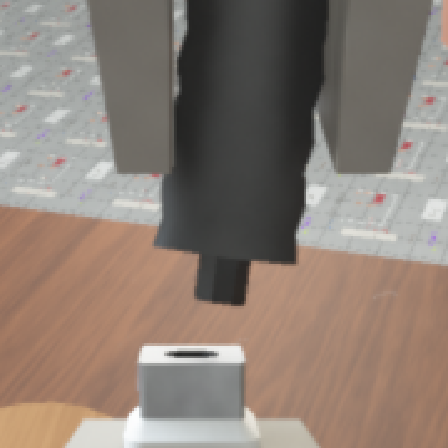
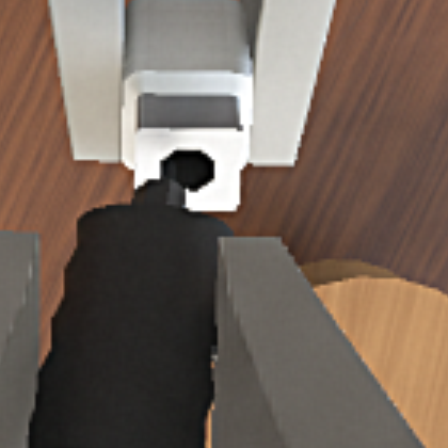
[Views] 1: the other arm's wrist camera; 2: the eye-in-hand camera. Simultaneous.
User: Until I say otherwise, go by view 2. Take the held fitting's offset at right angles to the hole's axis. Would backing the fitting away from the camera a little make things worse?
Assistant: No
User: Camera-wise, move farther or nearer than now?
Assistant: Farther
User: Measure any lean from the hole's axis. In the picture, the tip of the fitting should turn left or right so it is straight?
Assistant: left
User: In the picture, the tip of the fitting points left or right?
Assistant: right
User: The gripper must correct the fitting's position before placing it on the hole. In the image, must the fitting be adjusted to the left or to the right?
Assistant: To the right
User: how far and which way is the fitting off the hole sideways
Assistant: 3 mm left
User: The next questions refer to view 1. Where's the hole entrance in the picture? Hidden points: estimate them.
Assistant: (191, 354)
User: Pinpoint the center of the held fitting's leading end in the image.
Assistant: (219, 301)
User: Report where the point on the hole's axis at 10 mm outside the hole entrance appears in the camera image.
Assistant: (191, 259)
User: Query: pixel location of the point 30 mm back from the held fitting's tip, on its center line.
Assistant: (258, 10)
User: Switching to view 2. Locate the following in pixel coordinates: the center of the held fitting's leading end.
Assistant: (161, 197)
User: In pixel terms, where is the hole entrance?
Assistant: (187, 170)
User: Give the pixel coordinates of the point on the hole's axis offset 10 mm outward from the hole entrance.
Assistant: (190, 237)
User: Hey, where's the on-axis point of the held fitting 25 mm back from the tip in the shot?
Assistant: (123, 395)
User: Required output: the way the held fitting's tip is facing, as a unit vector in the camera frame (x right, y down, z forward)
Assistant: [0.15, -0.59, 0.80]
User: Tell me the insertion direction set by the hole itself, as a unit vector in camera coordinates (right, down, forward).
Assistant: [0.01, -0.59, 0.81]
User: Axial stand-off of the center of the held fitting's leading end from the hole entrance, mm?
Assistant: 6 mm
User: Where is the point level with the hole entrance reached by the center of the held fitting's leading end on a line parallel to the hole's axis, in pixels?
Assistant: (160, 159)
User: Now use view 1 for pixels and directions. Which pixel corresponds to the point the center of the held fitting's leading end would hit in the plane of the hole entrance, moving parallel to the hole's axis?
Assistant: (219, 356)
